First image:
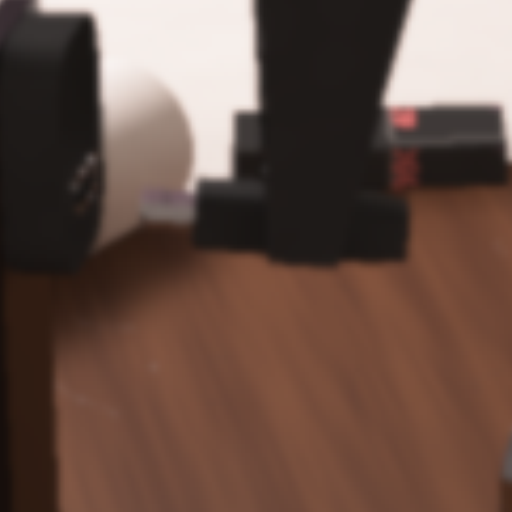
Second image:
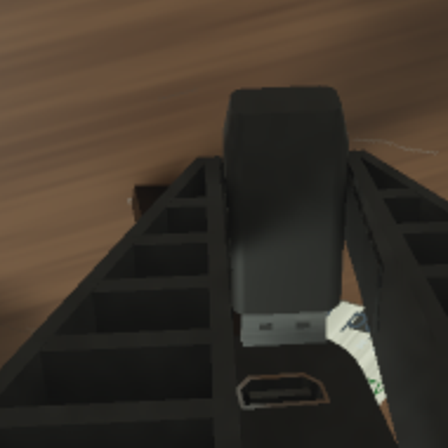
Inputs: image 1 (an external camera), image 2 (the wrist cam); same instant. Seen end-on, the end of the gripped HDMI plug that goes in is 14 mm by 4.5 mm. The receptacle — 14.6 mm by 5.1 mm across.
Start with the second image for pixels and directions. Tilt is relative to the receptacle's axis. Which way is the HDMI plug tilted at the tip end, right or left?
Right
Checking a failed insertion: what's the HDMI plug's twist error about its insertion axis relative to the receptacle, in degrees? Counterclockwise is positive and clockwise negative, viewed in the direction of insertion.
-11.2°
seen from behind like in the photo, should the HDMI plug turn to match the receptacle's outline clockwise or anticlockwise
anticlockwise
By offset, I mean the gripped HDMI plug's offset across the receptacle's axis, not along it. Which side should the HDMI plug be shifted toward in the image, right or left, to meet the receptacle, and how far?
Right, 2.5 mm
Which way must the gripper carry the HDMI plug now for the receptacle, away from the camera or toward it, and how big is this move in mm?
Toward the camera, 3.2 mm.
